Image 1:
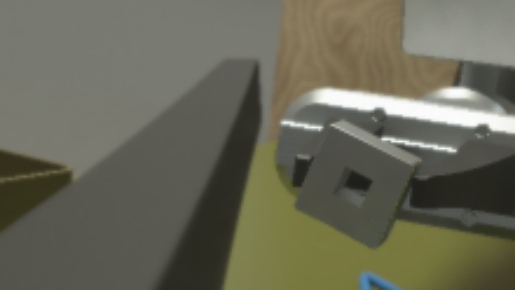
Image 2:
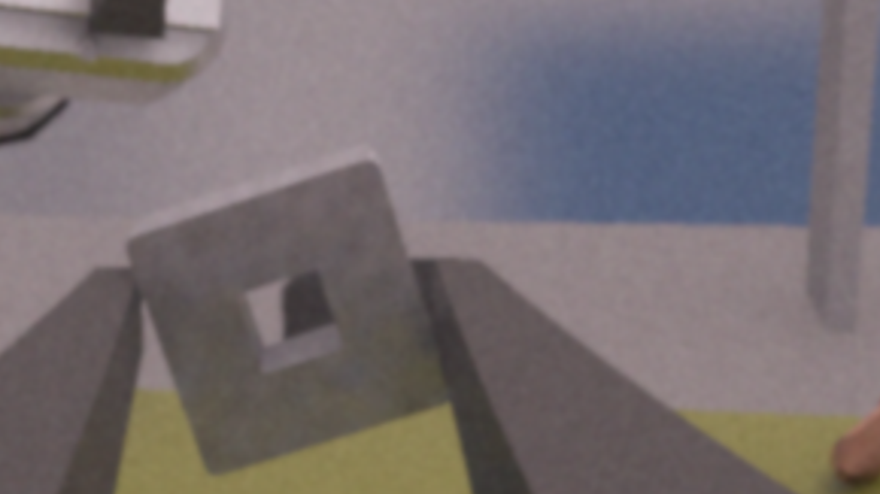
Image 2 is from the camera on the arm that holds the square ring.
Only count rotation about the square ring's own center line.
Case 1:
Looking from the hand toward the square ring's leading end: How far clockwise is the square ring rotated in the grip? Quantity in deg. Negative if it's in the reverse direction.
-17
